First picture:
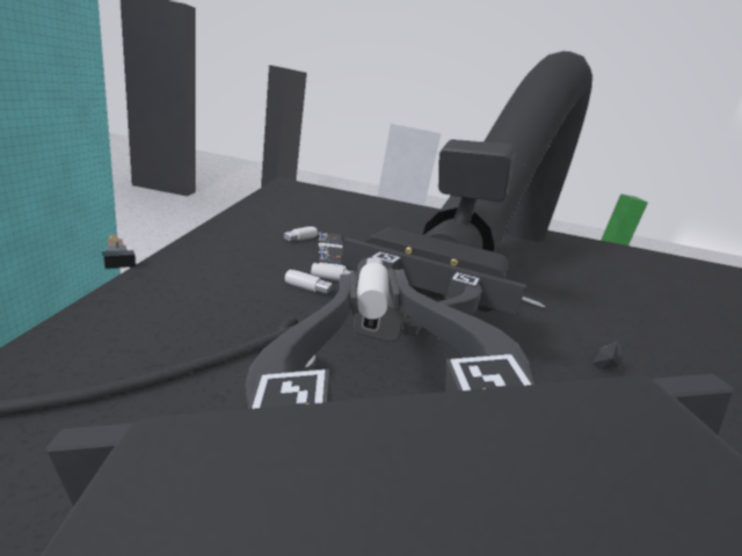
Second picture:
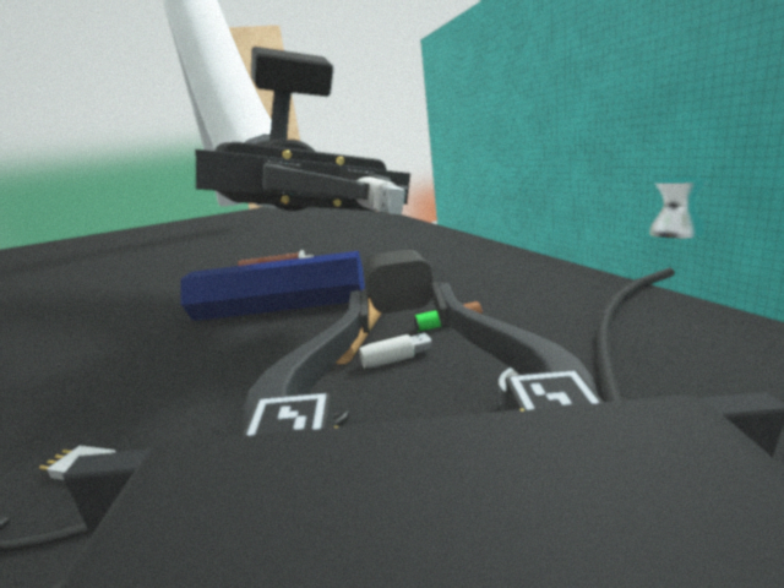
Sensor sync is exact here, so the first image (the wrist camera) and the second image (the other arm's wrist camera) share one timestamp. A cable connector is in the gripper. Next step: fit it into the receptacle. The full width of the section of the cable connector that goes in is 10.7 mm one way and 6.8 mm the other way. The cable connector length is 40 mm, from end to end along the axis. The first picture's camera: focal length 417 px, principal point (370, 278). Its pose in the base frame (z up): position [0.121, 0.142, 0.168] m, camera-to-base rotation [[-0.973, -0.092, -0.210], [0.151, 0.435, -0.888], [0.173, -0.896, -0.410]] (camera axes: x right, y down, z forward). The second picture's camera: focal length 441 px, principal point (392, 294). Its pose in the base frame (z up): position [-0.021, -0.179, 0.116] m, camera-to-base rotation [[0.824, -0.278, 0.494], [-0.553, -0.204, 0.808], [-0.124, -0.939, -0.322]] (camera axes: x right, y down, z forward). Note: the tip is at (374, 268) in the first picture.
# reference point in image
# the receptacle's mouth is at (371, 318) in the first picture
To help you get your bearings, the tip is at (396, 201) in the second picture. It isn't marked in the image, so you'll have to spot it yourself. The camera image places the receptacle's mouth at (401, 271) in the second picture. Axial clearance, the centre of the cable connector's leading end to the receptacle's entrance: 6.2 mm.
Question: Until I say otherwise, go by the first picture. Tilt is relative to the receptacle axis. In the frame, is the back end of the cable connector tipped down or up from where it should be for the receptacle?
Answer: down
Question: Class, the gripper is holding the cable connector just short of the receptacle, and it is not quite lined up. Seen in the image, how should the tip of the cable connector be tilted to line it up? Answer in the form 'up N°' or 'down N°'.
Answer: down 3°
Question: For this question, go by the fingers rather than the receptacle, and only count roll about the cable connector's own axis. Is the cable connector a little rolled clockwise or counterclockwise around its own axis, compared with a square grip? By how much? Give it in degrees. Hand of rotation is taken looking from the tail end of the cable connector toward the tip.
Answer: 0°
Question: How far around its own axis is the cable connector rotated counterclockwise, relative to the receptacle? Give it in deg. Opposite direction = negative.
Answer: 13
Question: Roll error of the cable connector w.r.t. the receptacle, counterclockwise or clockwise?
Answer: counterclockwise
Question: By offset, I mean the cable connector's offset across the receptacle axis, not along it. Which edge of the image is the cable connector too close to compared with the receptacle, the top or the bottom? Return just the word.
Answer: top
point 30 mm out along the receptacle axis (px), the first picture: (356, 346)
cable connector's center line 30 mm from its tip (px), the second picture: (370, 193)
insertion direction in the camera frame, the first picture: [0.22, -0.30, 0.93]
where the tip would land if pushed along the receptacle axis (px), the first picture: (377, 265)
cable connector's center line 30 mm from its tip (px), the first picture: (373, 294)
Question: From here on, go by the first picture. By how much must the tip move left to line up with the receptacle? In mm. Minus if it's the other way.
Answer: 3.1
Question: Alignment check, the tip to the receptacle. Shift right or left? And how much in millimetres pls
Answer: left, 3.1 mm
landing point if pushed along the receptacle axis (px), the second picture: (399, 204)
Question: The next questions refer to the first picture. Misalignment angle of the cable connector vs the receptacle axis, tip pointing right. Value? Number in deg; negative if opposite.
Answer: -11
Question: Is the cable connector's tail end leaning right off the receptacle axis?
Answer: yes
